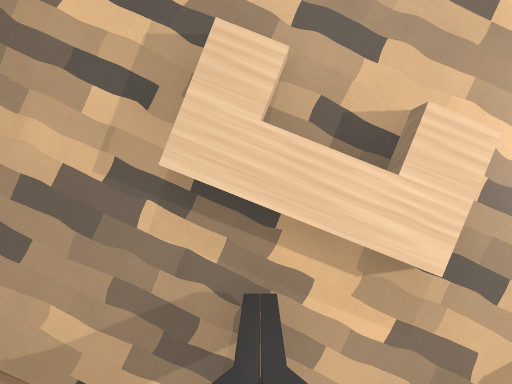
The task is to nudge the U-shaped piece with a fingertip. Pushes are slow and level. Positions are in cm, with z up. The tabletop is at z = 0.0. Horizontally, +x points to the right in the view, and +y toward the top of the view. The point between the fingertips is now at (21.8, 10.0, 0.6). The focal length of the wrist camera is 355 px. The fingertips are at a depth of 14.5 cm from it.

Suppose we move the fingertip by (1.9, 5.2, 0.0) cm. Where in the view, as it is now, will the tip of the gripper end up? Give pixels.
(308, 182)

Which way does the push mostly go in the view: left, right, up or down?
up

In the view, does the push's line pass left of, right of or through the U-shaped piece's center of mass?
Through it

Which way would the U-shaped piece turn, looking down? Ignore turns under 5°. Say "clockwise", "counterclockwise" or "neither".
neither
